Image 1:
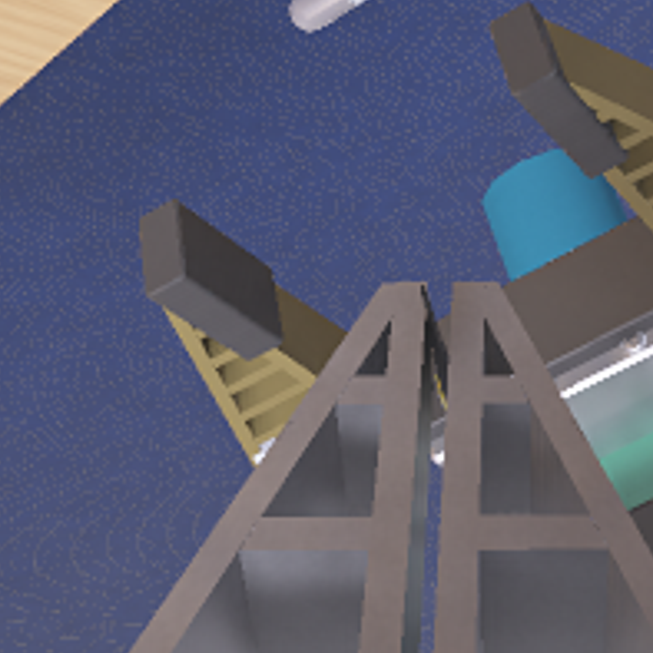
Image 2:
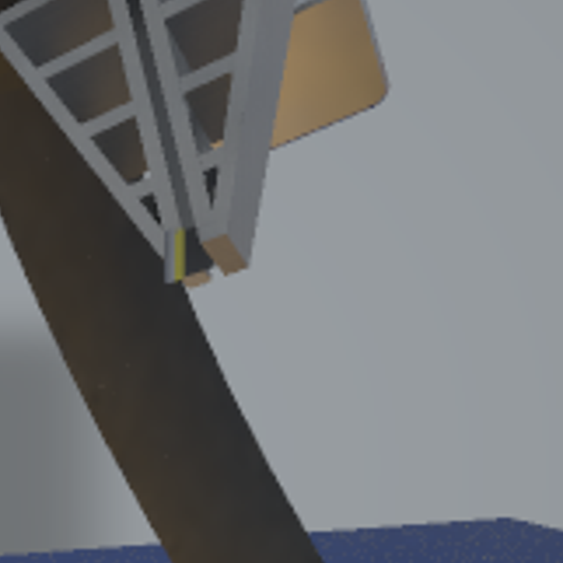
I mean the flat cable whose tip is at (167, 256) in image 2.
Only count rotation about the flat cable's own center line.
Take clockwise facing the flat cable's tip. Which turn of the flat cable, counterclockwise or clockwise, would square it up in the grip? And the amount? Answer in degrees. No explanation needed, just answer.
counterclockwise, 20°
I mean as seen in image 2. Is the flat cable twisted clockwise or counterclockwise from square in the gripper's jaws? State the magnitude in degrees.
clockwise, 20°
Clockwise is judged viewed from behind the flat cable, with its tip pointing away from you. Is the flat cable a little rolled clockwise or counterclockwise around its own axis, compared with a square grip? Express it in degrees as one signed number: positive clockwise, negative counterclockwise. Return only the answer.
-20
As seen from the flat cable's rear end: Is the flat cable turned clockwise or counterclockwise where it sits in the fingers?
counterclockwise
